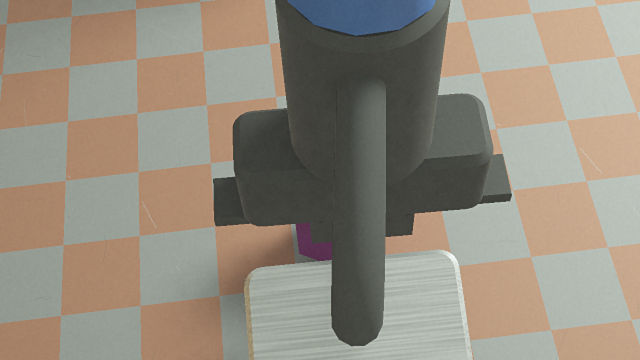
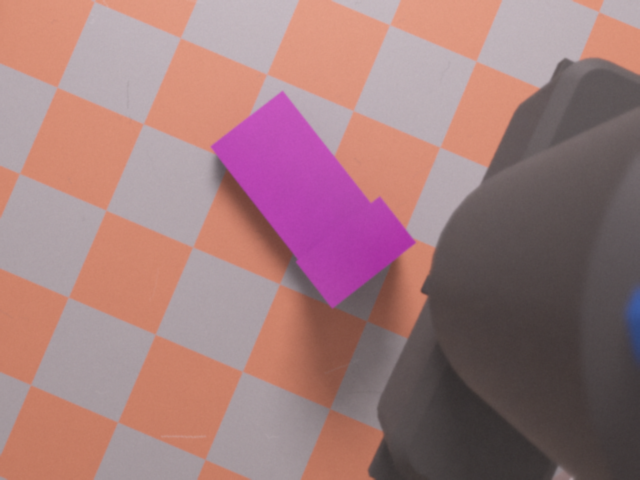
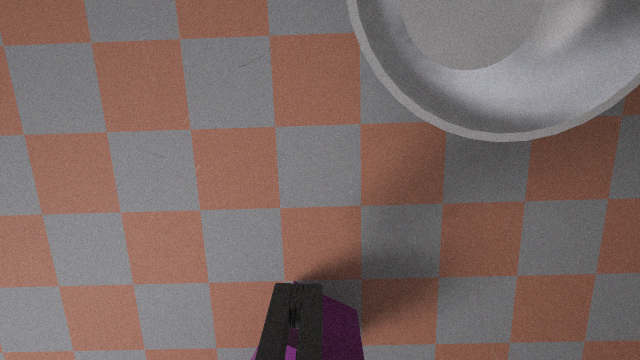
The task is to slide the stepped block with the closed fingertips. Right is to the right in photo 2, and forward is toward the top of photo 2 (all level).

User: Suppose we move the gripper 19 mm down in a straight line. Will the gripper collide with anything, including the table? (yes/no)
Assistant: no
